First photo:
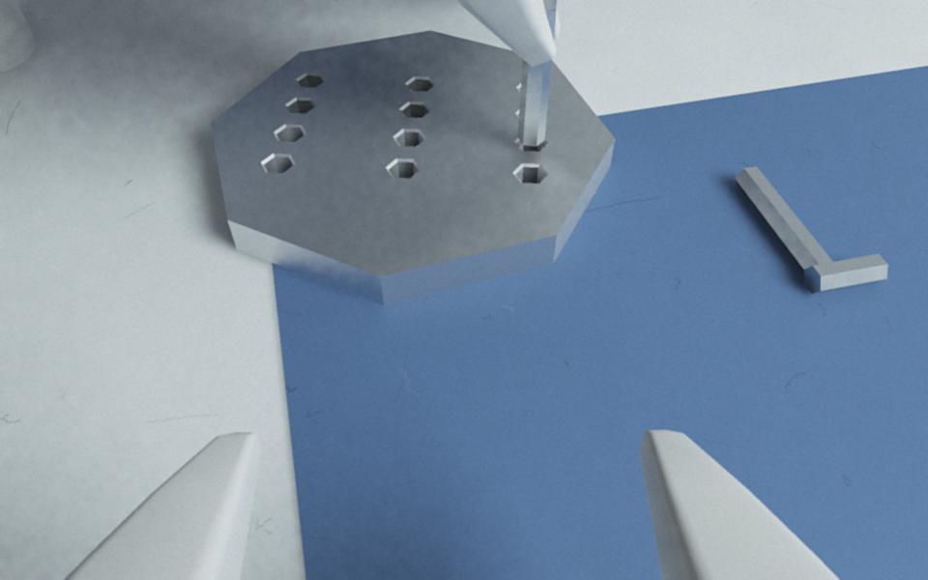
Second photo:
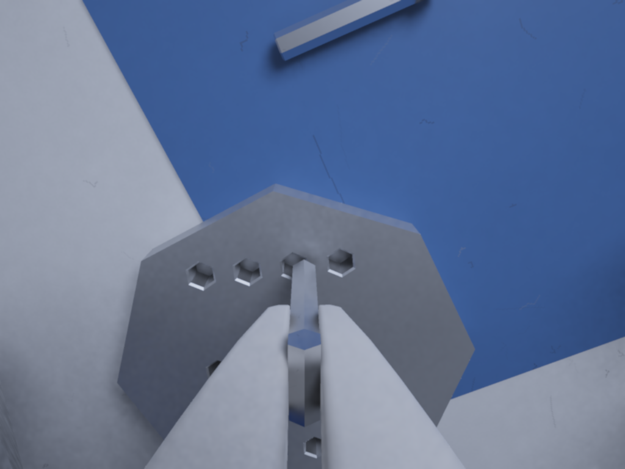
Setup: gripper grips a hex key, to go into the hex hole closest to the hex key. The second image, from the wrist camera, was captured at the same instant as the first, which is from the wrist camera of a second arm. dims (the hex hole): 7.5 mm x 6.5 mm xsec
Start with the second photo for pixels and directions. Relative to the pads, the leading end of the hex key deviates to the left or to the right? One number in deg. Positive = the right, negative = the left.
0
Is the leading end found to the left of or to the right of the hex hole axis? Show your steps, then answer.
Leading end at [304, 270], hex hole at [294, 267]
Gap along the axis ≈ 2.6 mm
Pushed straight in, it lands at [304, 266]
Its miss has a component of 9.8 px to the right
Scale that way ≈ 3.7 px/mm
Offset = 9.8 / 3.7 = 2.6 mm
Answer: right
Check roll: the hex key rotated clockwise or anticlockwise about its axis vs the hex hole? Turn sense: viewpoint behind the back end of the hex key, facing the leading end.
clockwise
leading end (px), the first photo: [531, 140]
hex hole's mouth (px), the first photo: [531, 142]
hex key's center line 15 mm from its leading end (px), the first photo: [535, 87]
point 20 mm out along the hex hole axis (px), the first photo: [536, 71]
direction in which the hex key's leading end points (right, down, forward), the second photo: [-0.02, -0.31, 0.95]
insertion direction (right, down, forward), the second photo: [-0.02, -0.31, 0.95]
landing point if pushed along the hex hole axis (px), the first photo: [530, 148]
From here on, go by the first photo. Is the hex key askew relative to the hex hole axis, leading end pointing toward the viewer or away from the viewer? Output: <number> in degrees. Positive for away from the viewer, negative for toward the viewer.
0
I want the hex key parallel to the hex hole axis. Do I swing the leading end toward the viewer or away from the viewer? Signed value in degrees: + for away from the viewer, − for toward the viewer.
0
